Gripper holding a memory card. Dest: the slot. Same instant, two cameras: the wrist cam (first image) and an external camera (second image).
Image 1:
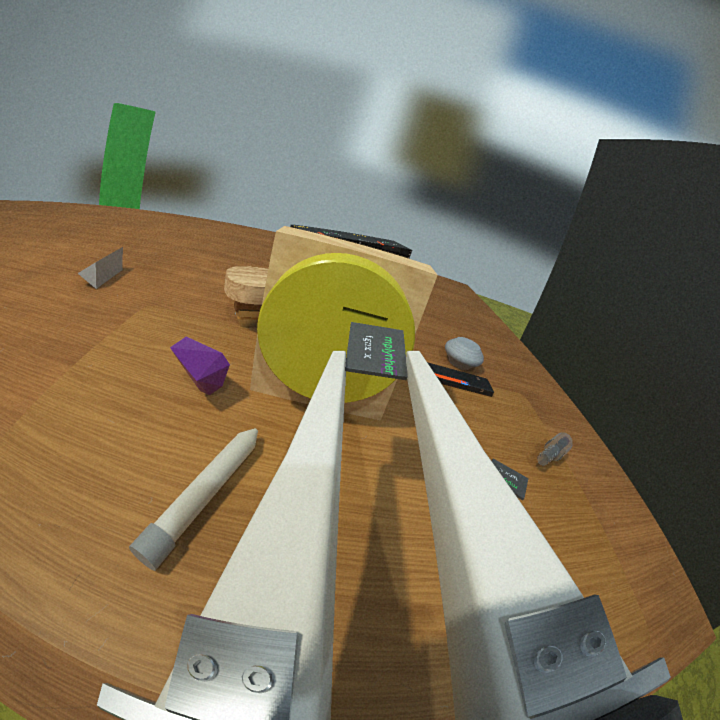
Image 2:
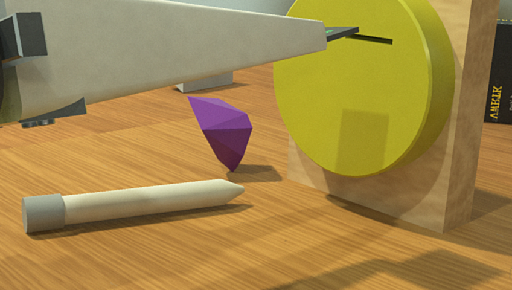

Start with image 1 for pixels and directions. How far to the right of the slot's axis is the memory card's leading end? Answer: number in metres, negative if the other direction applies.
0.0052

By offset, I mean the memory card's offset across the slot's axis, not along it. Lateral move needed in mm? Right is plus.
-5.2 mm

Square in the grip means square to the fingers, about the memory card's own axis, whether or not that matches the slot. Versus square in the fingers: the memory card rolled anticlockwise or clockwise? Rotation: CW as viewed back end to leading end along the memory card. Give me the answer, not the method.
Clockwise

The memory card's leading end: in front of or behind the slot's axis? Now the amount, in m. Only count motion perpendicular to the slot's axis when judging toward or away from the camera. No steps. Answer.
0.0037 m in front

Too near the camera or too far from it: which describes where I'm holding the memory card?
Too near the camera.

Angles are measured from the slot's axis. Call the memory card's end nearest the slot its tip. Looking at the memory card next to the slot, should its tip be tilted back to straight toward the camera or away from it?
Its tip should be tilted back away from the camera.

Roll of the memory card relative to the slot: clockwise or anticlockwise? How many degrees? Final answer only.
7° anticlockwise

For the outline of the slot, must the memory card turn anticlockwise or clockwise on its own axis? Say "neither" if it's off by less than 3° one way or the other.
Clockwise

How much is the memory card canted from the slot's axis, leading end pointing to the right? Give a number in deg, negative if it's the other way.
3

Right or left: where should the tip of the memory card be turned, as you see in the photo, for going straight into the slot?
left
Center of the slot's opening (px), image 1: [365, 314]
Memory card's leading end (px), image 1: [377, 327]
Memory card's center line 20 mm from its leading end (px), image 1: [376, 354]
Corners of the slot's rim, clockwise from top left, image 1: [343, 306], [388, 318], [386, 322], [342, 310]
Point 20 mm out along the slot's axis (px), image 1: [365, 330]
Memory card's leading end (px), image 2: [335, 29]
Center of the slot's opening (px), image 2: [368, 38]
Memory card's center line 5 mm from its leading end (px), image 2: [326, 31]
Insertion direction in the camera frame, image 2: [0.73, -0.15, 0.67]
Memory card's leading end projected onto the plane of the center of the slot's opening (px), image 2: [376, 26]
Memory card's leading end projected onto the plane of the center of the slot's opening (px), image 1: [374, 307]
